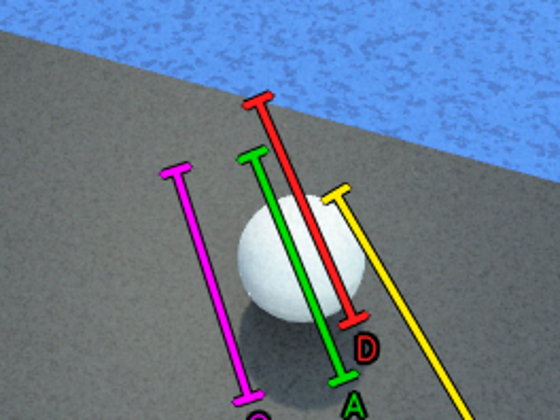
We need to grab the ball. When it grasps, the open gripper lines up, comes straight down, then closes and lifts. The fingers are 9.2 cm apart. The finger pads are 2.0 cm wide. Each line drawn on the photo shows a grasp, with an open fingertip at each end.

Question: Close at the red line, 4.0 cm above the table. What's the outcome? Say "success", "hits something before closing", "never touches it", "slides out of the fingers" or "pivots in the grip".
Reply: never touches it
